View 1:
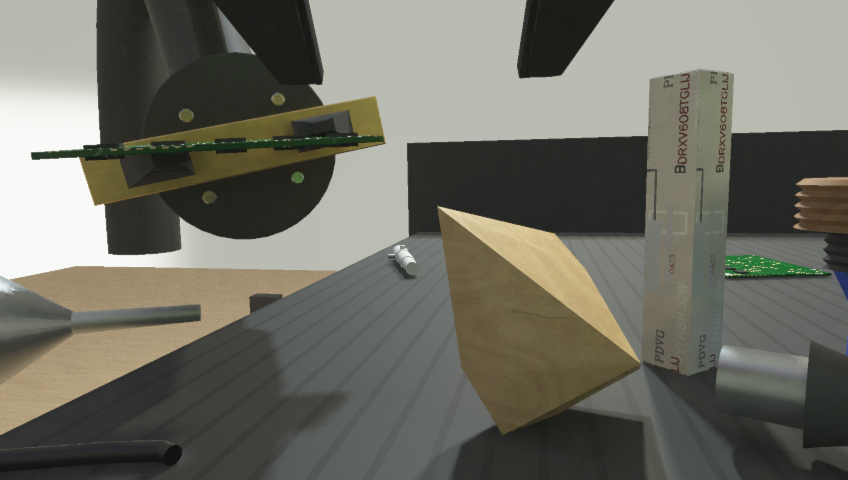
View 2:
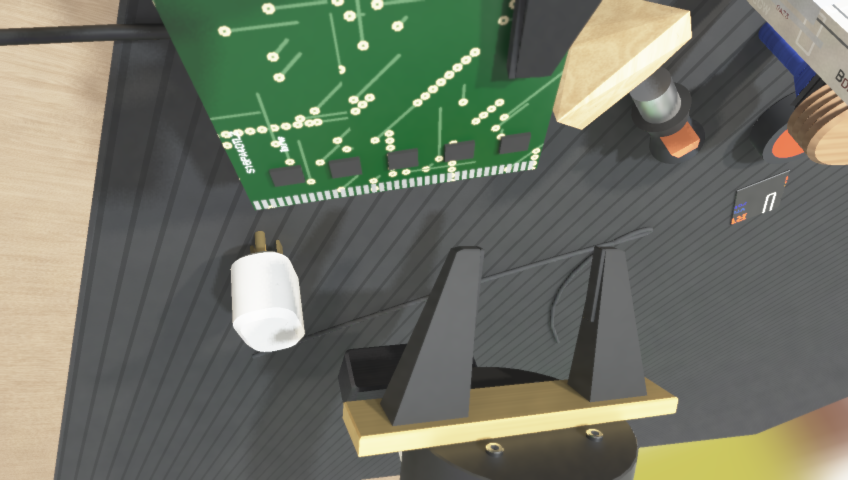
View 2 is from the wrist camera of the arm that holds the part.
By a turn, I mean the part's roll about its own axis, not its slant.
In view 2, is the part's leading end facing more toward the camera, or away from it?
away
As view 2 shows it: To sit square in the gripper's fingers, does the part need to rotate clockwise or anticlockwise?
clockwise
